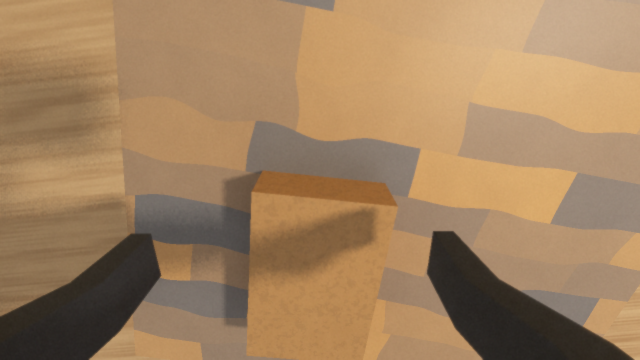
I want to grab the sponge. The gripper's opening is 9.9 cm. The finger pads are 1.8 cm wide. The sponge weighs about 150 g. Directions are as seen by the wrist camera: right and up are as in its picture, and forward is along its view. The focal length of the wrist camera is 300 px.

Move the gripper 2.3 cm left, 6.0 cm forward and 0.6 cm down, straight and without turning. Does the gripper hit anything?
Yes

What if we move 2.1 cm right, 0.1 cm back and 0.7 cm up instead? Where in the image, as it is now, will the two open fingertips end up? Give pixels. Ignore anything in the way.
[212, 236] and [488, 234]

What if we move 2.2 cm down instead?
[156, 315] and [429, 312]
